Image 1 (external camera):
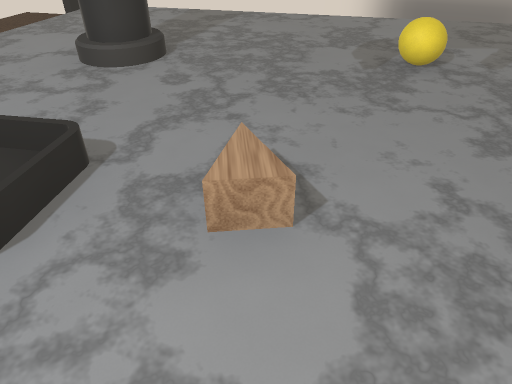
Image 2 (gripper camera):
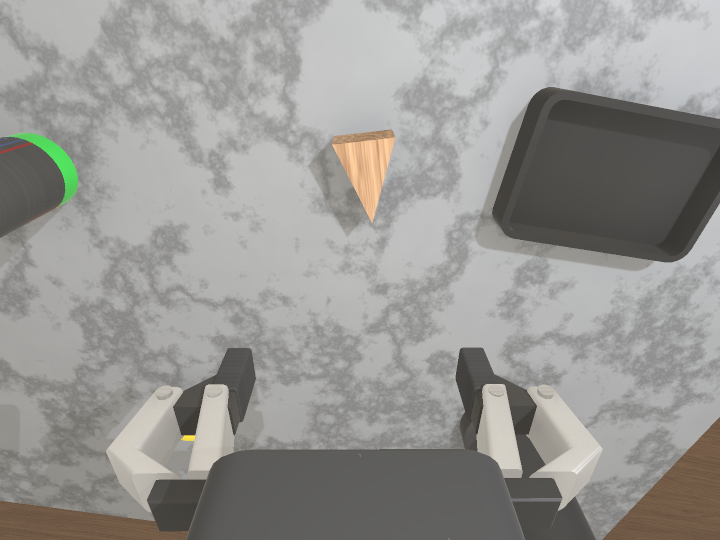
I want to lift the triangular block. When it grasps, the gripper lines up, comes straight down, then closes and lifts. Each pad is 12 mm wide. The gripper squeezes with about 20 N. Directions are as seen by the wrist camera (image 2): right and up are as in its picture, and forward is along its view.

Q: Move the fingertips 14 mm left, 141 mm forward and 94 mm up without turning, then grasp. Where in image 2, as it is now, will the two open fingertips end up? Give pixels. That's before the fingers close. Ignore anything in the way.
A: [286, 184] and [389, 184]

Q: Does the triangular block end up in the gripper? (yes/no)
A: yes
